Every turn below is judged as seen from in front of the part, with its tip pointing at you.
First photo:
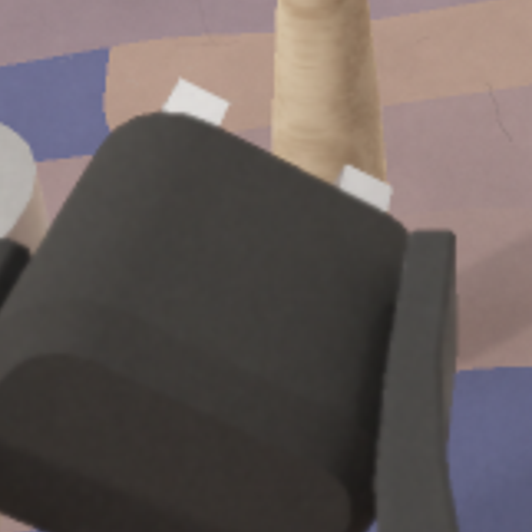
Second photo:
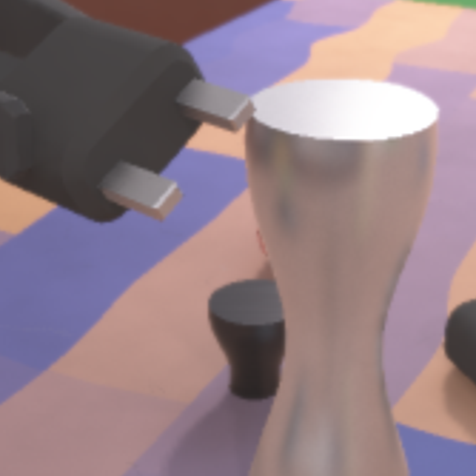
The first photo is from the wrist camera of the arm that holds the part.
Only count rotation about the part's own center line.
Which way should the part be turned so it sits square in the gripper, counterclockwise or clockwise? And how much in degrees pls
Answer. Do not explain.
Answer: 32° clockwise
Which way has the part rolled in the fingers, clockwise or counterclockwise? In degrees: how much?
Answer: 32° counterclockwise
